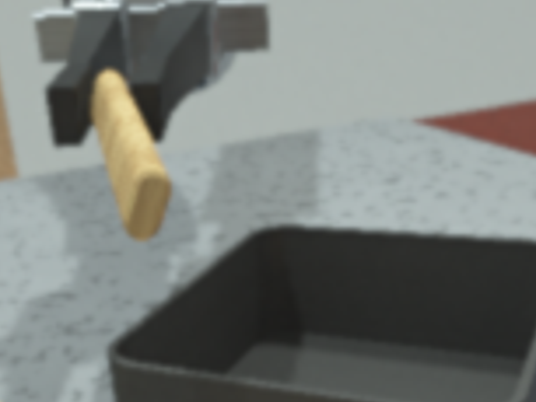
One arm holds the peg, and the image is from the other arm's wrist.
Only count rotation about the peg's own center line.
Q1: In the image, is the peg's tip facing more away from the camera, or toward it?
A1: Toward
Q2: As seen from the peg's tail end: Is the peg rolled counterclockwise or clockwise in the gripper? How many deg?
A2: Counterclockwise, 22.1°
